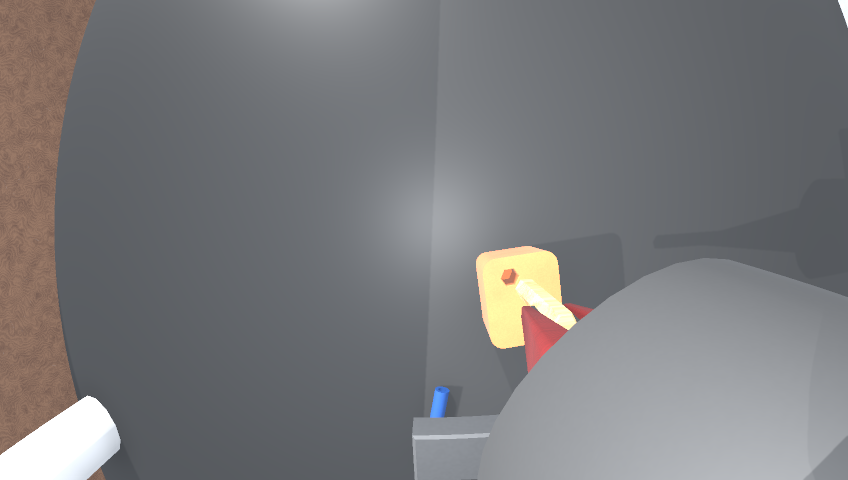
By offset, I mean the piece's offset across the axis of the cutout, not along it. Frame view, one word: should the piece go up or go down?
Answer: down

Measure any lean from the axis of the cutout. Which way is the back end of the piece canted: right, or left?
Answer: It's canted right.

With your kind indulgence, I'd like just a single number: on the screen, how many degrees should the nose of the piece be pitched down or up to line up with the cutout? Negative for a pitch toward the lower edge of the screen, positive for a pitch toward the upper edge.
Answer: -6°

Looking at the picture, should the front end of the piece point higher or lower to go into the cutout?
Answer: lower

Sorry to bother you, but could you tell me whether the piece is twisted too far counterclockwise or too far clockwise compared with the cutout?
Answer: Clockwise
